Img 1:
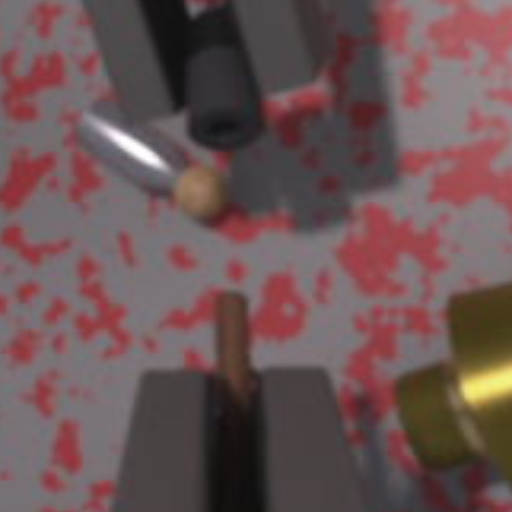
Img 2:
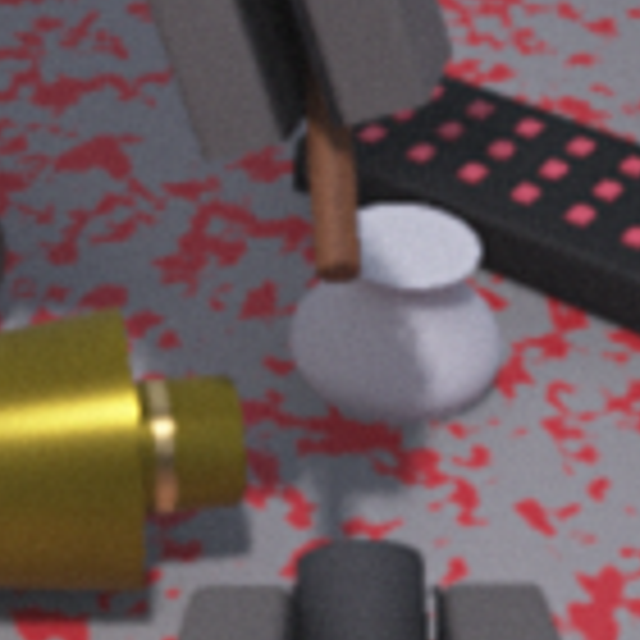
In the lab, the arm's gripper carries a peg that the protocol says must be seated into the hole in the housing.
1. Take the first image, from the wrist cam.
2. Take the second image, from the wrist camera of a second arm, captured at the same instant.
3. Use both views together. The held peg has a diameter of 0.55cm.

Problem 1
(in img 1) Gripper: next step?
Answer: It's lined up and straight, so slide it straight in.
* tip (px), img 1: (230, 297)
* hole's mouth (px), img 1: (224, 130)
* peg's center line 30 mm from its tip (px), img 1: (237, 475)
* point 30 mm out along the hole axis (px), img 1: (230, 276)
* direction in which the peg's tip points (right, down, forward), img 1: [0.02, -0.85, 0.53]
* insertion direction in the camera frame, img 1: [0.02, -0.85, 0.53]
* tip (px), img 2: (339, 275)
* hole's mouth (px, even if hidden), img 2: (358, 557)
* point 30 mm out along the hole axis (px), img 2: (341, 305)
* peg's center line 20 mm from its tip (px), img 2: (329, 127)
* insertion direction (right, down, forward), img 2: [0.03, 0.91, -0.41]
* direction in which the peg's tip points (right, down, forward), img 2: [0.03, 0.91, -0.41]
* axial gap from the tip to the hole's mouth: 33.9 mm
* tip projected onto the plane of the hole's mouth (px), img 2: (358, 558)
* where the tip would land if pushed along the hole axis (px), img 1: (224, 130)

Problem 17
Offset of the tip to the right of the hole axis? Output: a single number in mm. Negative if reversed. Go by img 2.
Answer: 0.0
